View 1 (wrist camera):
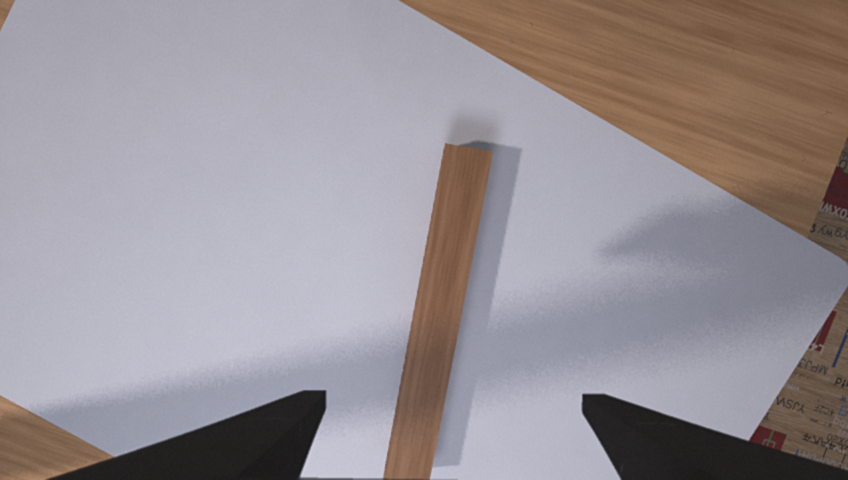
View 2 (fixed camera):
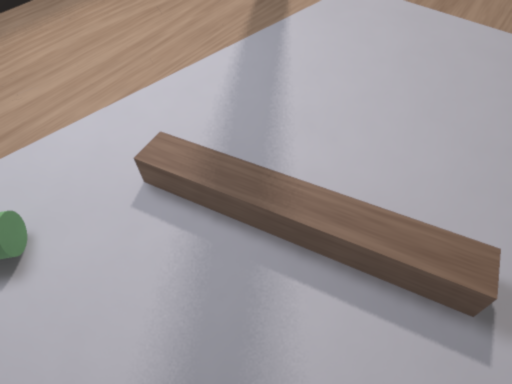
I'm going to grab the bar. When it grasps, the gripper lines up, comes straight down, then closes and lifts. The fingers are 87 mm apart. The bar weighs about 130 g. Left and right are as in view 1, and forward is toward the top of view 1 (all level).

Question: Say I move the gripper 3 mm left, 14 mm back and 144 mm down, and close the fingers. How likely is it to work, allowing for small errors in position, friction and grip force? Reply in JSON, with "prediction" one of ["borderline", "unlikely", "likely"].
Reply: {"prediction": "unlikely"}

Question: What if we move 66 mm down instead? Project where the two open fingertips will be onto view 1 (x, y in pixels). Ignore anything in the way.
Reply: (357, 340) and (532, 342)

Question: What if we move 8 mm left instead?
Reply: (303, 398) and (558, 402)

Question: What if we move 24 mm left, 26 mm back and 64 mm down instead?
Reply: (308, 393) and (483, 396)

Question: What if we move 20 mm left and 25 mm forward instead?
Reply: (267, 328) and (524, 331)

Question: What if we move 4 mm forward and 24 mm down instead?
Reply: (340, 361) and (559, 364)

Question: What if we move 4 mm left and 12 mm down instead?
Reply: (323, 384) and (558, 387)
